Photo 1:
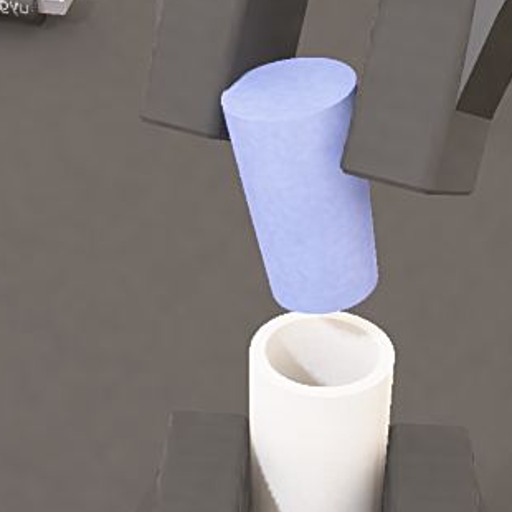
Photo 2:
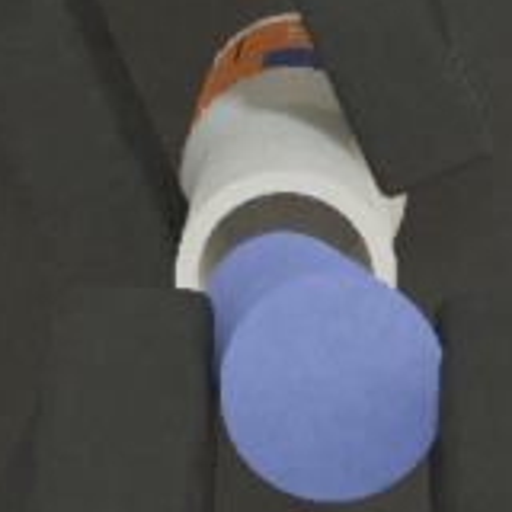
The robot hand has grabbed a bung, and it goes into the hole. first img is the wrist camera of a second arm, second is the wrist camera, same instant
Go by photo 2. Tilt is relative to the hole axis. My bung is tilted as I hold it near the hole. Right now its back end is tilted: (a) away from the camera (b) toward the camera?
b
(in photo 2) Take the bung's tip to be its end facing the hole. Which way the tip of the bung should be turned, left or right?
It should be turned to the right.
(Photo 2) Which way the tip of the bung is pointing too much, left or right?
It points too much to the left.
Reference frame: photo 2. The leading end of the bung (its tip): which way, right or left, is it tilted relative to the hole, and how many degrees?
Left, 8°
